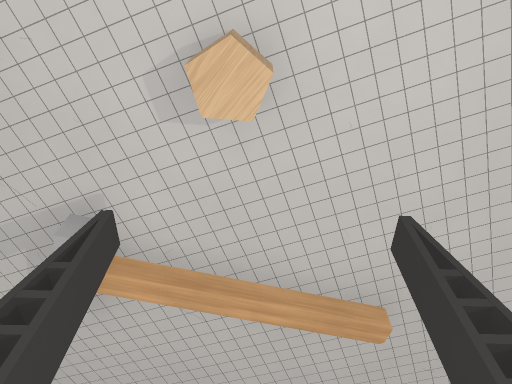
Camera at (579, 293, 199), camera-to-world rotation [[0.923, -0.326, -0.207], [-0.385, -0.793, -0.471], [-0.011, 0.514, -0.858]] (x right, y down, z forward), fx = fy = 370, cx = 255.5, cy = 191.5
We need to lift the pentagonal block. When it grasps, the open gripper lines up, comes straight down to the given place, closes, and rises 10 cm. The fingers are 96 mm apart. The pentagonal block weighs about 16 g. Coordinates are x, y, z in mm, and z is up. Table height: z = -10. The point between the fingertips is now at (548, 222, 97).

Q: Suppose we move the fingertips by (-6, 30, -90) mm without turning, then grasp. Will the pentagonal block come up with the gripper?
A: Yes

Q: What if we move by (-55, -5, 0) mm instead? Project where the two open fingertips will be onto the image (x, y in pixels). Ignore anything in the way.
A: (3, 281) and (254, 286)

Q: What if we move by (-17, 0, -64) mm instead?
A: (129, 162) and (320, 165)

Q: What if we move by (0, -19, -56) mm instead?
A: (175, 188) and (367, 192)

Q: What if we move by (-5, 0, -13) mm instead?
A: (116, 211) and (370, 216)
